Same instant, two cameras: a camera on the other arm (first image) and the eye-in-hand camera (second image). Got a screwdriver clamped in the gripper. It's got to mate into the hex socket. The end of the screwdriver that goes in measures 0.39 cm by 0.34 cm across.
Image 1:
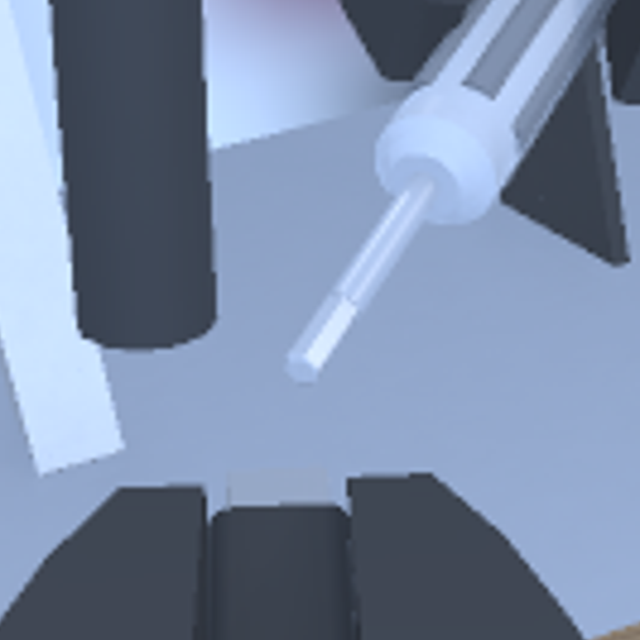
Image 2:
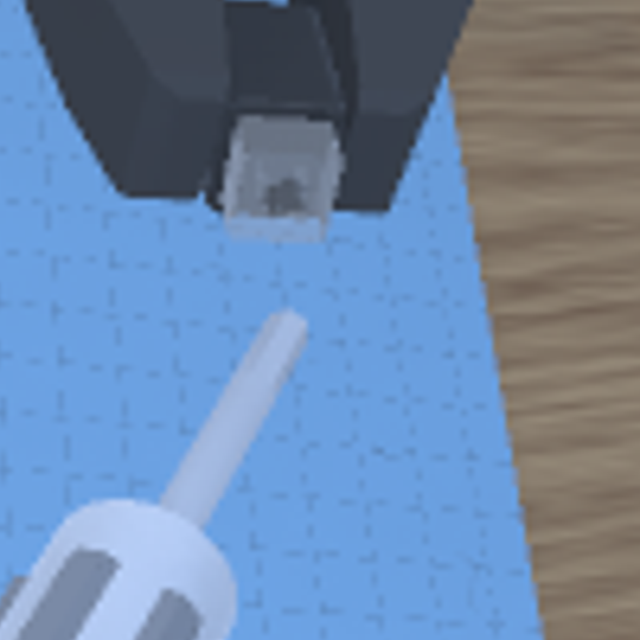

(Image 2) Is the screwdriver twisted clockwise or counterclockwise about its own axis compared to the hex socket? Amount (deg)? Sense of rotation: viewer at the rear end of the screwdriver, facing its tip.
Hard to tell from this view: somewhere between 1° counterclockwise and 35° counterclockwise. A closer look or another angle would help.

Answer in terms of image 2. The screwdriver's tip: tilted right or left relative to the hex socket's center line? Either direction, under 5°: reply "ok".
right

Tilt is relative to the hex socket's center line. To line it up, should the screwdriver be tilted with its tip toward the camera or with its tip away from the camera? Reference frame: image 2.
Tilt it 11° with its tip toward the camera.

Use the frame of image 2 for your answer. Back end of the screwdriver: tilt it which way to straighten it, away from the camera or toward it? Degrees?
Away from the camera, 11°

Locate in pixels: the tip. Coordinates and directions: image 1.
(300, 371)

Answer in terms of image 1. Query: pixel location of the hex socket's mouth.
(279, 506)

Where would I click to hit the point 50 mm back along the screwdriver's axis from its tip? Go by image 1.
(479, 104)

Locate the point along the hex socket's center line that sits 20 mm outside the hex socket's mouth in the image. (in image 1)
(275, 360)

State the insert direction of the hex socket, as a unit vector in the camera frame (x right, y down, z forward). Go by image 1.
[0.06, 0.63, -0.77]

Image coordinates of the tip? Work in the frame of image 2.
(289, 327)

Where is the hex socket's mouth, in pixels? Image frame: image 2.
(285, 198)

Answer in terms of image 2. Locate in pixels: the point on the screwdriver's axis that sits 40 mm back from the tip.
(121, 618)

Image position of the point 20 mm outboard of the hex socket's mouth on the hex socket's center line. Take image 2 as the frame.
(320, 337)

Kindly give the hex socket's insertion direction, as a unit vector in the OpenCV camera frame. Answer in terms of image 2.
[-0.08, -0.65, 0.75]

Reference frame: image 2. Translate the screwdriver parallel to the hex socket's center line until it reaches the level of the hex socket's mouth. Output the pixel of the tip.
(259, 199)

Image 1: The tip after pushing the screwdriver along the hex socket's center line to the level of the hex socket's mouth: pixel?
(306, 507)
